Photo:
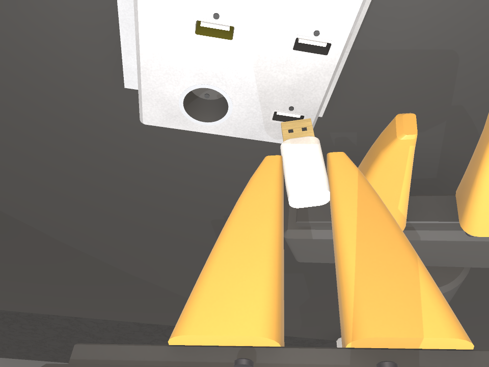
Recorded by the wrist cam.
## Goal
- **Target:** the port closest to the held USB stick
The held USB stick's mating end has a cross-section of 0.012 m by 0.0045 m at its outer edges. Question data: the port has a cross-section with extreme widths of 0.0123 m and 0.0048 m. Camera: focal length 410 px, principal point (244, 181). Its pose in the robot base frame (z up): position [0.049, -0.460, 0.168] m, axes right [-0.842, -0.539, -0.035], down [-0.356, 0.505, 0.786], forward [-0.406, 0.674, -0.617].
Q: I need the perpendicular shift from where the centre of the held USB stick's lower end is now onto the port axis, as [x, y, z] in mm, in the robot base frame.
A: [3.5, 0.5, 0.0]

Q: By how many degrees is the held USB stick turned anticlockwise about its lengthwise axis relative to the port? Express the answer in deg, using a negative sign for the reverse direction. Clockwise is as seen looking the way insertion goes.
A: 17

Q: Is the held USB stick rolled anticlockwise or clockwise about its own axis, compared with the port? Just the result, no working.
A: Anticlockwise

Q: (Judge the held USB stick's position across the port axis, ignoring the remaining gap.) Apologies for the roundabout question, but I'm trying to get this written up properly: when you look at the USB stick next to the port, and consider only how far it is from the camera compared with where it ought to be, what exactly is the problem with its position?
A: It's too far from the camera

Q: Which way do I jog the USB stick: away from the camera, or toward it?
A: toward

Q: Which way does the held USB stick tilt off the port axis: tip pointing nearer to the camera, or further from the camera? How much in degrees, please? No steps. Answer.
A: 1° nearer

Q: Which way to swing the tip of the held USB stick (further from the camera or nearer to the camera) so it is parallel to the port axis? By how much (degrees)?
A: 1° further

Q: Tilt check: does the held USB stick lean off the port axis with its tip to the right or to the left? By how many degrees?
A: 5° left

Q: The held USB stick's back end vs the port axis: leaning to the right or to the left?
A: Right

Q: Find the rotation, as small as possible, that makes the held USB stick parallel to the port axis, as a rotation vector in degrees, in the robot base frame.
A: [-2, 5, 0]

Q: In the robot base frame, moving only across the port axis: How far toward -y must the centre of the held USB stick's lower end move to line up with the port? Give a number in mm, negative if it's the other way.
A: -0.5

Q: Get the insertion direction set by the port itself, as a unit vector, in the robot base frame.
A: [0.00, 0.00, -1.00]
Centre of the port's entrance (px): (288, 117)
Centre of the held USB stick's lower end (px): (295, 123)
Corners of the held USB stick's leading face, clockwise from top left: (280, 121), (310, 117), (310, 125), (281, 129)
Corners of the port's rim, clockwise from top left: (274, 111), (304, 115), (301, 124), (271, 120)
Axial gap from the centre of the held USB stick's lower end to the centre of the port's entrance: 1.8 mm
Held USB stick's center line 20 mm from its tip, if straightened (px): (298, 161)
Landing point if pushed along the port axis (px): (295, 120)
